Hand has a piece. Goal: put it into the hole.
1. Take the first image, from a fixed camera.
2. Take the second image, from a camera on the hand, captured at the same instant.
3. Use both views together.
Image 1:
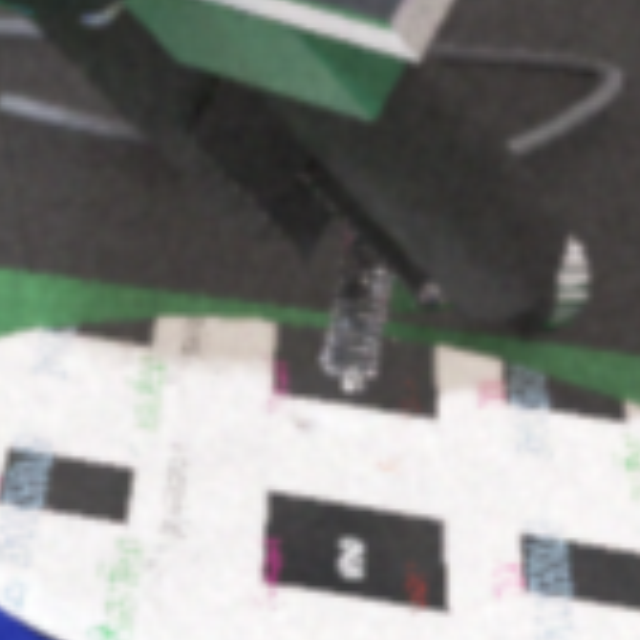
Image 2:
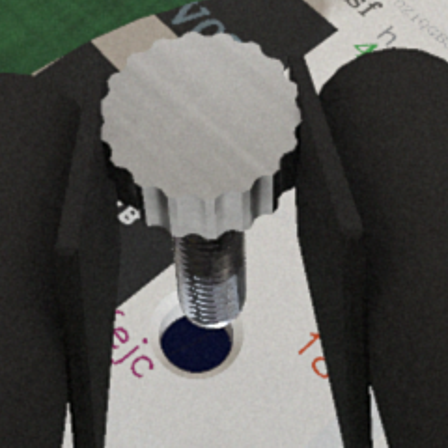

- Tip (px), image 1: [348, 368]
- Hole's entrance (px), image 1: [327, 424]
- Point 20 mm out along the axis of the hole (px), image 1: [360, 254]
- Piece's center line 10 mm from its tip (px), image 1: [364, 281]
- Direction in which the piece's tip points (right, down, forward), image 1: [-0.10, 0.94, 0.33]
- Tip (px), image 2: [212, 296]
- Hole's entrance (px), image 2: [196, 331]
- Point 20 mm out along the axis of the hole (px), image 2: [198, 224]
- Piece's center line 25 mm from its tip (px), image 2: [200, 126]
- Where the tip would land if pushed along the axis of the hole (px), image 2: [210, 331]
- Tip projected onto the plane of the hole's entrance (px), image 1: [336, 428]

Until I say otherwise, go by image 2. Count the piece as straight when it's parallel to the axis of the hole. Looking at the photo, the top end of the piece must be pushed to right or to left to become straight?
right

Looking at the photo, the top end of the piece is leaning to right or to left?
left

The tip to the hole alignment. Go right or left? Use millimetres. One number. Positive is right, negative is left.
-1.3

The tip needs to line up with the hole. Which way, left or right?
Left

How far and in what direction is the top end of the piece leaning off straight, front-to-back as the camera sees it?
3° away from the camera

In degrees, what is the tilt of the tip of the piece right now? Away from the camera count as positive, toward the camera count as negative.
-3°
